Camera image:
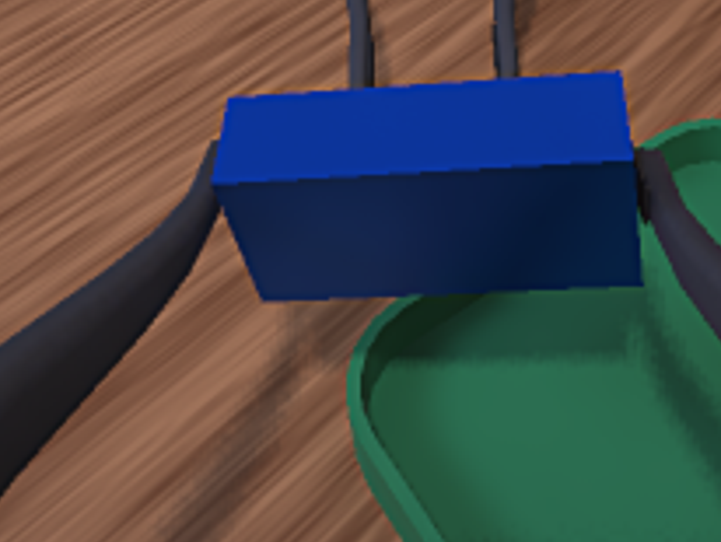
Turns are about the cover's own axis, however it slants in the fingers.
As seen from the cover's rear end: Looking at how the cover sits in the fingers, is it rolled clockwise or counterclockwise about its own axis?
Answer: Counterclockwise
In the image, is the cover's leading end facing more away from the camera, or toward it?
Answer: Away
